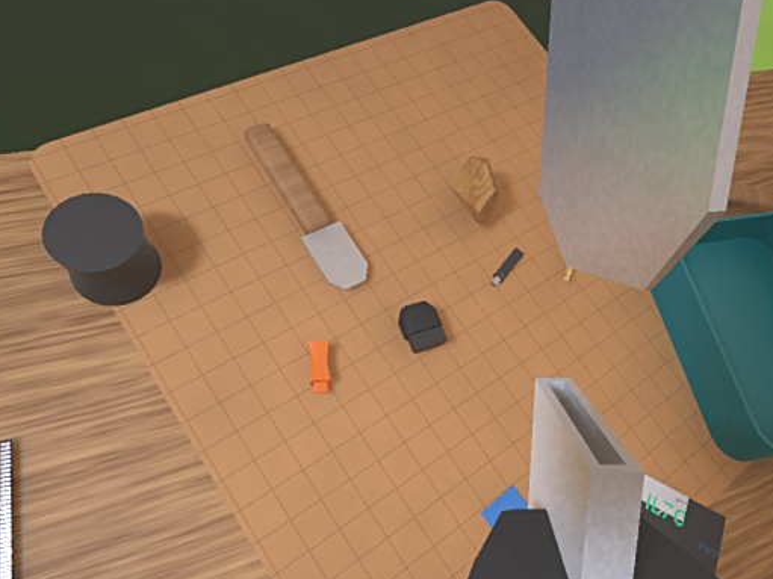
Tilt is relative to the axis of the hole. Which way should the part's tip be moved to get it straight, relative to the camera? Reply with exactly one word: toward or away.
toward
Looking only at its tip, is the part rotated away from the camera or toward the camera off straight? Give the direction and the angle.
Away from the camera, 3.7°
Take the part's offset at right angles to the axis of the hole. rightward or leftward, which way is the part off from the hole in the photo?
rightward
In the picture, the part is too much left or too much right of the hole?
Too much right
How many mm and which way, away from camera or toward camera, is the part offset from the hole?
6.2 mm toward the camera.
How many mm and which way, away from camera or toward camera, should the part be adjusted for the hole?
6.2 mm away from the camera.
